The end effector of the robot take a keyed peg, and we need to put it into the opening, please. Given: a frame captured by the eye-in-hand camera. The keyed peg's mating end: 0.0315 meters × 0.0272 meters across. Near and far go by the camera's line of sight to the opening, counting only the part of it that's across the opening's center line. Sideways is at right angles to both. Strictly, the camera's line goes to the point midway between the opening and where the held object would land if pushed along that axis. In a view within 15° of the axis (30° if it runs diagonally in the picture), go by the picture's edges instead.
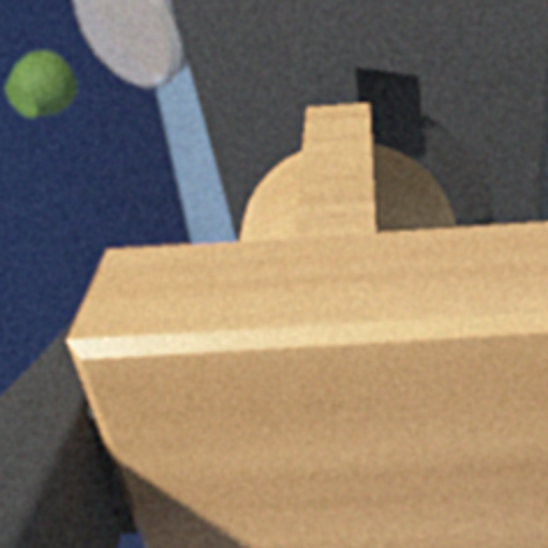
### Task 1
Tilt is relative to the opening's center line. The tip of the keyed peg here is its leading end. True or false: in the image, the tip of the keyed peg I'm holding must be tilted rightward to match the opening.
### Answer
True
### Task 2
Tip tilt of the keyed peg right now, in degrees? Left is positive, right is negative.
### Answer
+19°
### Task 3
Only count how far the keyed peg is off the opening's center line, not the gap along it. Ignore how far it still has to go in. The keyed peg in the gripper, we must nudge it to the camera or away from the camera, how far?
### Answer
Away from the camera, 2.8 mm.
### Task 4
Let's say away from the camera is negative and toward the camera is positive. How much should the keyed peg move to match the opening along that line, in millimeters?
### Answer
-2.8 mm
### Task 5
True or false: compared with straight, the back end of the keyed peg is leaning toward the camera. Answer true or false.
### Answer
true
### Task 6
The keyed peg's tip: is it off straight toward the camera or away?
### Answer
Away, by 24°.
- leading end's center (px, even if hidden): [349, 237]
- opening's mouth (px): [397, 197]
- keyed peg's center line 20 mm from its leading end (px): [349, 329]
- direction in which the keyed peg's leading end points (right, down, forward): [0.00, -0.64, 0.77]
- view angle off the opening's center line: 44°
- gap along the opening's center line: 14.0 mm
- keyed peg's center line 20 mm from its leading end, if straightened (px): [266, 338]
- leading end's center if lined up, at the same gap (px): [350, 256]
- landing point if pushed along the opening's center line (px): [397, 178]
